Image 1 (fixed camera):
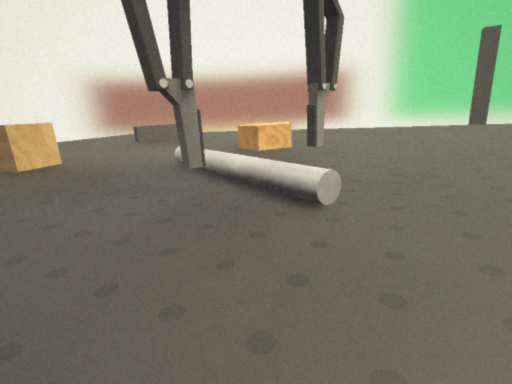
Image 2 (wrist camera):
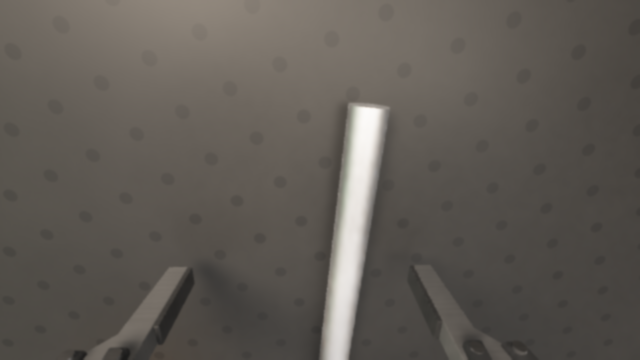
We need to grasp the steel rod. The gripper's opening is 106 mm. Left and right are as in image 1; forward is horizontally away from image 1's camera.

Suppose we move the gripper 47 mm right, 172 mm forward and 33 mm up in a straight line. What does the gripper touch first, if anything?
Nothing
